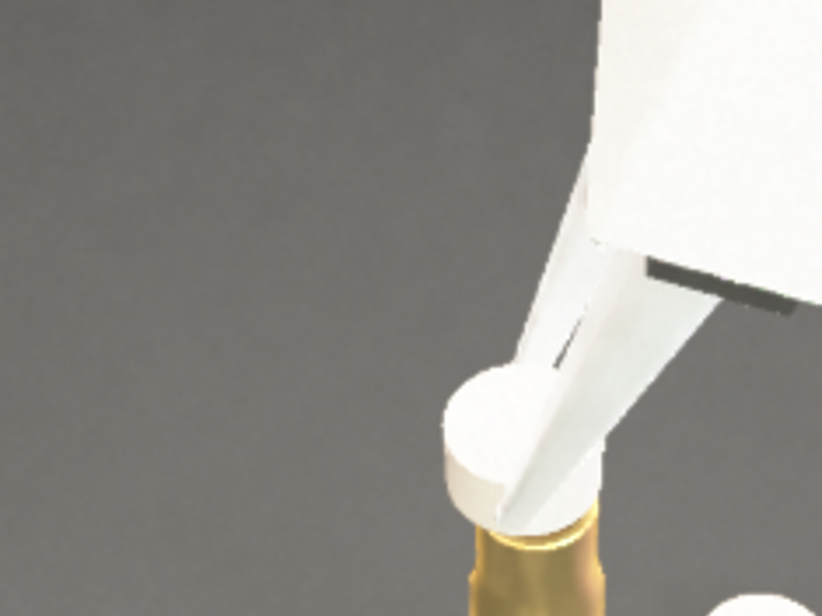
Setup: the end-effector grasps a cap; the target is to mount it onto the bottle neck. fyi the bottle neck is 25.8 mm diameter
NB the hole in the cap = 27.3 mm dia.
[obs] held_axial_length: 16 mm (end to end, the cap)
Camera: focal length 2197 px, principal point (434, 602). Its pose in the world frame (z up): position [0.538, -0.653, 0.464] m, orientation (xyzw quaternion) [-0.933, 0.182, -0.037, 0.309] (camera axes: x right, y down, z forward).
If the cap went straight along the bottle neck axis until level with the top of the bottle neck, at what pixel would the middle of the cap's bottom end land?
(524, 496)
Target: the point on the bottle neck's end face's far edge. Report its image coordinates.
(535, 453)
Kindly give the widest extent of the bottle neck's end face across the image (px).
119
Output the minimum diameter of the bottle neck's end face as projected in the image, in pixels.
92
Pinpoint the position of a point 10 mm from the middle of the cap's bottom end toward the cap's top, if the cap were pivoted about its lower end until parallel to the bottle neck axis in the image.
(523, 444)
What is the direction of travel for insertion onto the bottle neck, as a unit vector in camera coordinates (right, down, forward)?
[0.04, 0.59, 0.81]
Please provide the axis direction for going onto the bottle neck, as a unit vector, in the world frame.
[0.00, 0.00, -1.00]
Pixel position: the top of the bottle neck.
(536, 499)
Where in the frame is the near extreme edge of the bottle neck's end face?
(537, 546)
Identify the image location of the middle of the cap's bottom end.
(523, 475)
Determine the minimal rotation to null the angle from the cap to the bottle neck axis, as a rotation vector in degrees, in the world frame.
[0, 0, 0]
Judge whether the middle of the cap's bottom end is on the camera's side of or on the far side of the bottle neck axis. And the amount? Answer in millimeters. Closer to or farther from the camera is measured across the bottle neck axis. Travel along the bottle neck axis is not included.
0.6 mm to the far side
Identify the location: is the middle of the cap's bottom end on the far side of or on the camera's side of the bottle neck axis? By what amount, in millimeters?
0.6 mm to the far side
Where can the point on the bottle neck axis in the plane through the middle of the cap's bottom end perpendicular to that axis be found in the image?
(536, 477)
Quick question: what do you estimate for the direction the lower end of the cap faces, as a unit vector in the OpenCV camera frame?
[0.04, 0.59, 0.81]
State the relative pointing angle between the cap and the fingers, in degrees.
19
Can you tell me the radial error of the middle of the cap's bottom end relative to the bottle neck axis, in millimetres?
2.6
